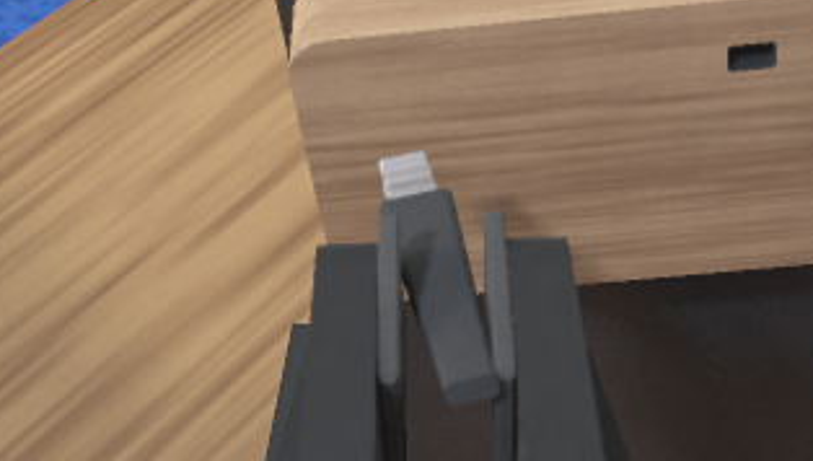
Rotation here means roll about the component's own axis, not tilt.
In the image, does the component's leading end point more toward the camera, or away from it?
Away
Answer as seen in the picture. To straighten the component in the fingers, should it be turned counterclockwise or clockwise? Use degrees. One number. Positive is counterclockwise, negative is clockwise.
-7
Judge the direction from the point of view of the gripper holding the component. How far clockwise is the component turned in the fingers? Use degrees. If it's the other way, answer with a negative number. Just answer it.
-7
